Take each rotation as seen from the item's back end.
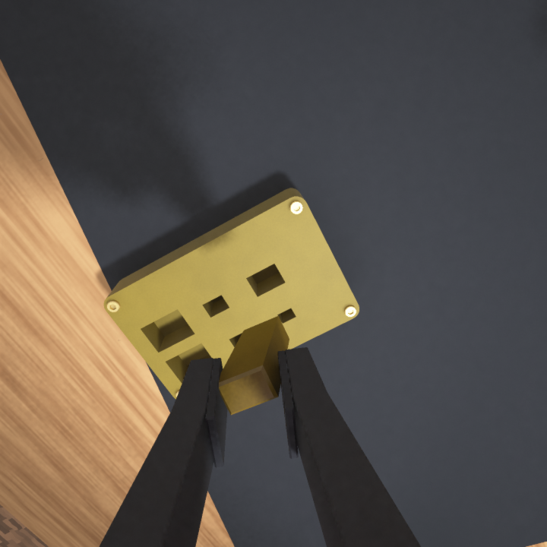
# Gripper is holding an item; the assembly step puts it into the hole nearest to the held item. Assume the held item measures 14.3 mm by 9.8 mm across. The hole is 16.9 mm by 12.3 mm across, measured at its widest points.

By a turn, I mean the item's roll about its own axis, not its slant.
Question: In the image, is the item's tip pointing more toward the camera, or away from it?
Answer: Away
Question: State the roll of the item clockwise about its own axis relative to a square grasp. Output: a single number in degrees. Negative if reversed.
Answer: -19
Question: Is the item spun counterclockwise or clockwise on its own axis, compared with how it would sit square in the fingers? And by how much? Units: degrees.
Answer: Counterclockwise, 19 degrees
